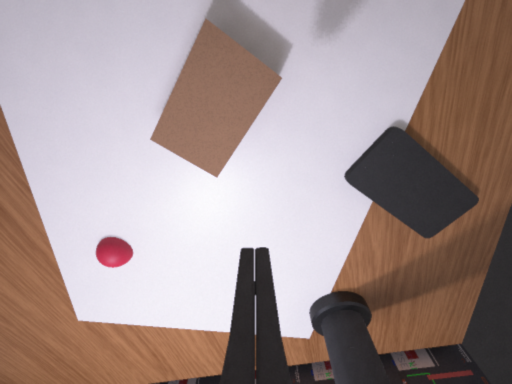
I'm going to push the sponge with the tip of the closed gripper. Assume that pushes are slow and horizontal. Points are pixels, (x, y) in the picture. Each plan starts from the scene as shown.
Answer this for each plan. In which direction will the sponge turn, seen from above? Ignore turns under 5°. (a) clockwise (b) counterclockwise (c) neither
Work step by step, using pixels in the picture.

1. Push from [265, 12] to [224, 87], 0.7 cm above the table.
Center of mass: [214, 107]
Looking along the push, its line passes 0.2 cm right of the center of mass.
That leaves almost no lever to turn it.
Answer: c

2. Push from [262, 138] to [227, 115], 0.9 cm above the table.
Center of mass: [214, 107]
The line of the push goes through the center of mass.
That leaves almost no lever to turn it.
Answer: c

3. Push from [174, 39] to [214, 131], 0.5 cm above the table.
Center of mass: [214, 107]
Looking along the push, its line passes 1.1 cm right of the center of mass.
Pushing on the right turns it counterclockwise.
Answer: b
